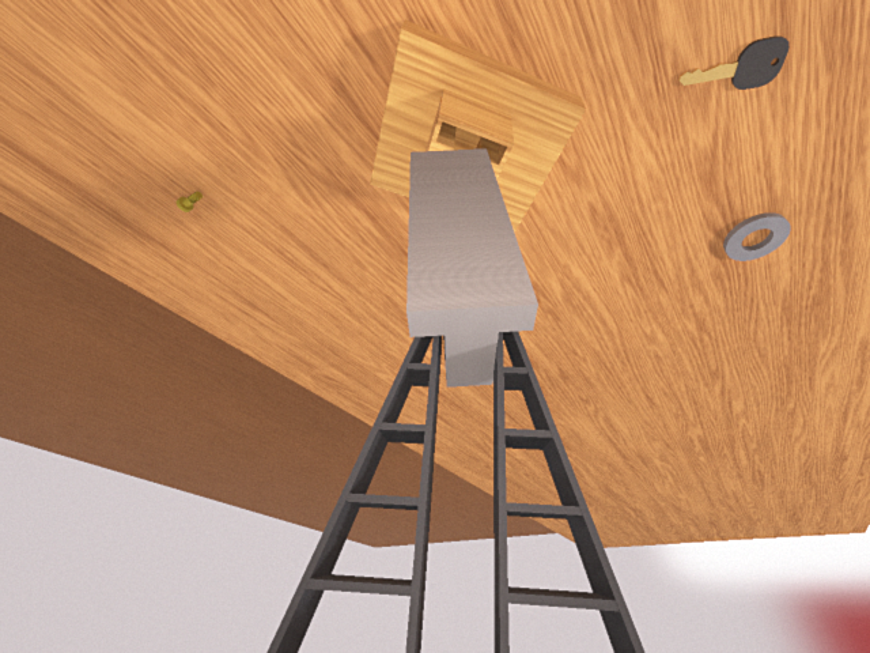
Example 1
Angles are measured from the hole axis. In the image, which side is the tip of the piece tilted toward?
Left
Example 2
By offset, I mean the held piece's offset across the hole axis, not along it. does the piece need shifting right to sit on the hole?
yes
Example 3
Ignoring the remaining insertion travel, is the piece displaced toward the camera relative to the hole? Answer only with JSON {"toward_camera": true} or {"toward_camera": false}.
{"toward_camera": true}
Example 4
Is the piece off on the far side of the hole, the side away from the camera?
No
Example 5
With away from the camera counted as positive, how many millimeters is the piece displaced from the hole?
-3 mm
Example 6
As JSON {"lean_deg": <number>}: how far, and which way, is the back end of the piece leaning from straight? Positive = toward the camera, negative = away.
{"lean_deg": 4.6}
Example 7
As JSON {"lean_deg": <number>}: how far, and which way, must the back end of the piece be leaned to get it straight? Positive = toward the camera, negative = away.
{"lean_deg": -4.6}
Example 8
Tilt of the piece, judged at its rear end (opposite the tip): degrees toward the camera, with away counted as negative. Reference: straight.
4.6°
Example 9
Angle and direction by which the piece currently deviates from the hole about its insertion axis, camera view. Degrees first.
20.1° counterclockwise
